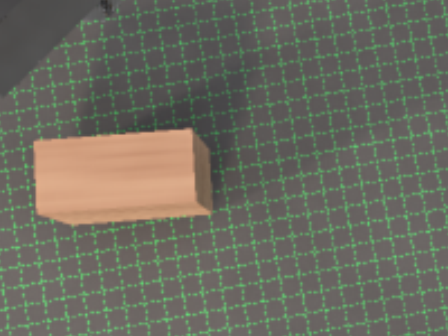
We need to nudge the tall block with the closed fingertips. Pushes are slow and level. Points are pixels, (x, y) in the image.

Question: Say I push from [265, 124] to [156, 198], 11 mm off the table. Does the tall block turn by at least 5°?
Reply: Yes.

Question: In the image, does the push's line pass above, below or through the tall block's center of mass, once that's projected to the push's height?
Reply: Below it

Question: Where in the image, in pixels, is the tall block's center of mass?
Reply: [128, 179]
